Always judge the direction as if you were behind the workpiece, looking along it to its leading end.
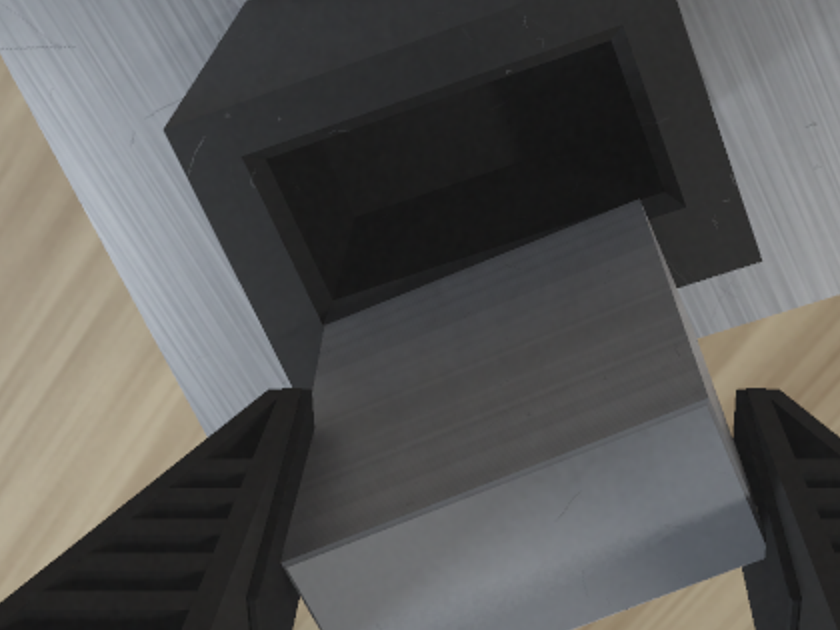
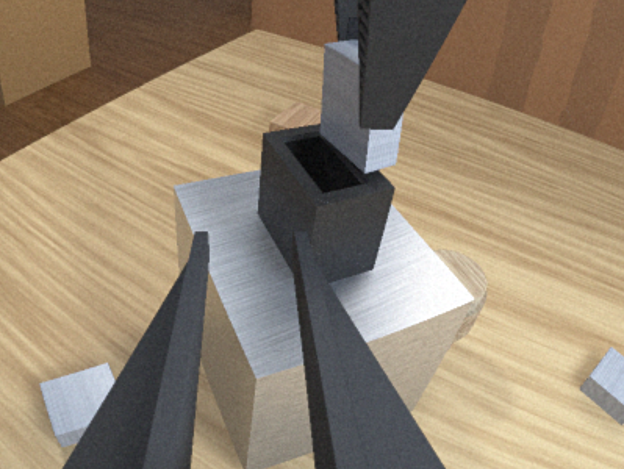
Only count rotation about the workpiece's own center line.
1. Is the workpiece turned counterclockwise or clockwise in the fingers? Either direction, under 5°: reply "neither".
Counterclockwise
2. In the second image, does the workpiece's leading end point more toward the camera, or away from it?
Away
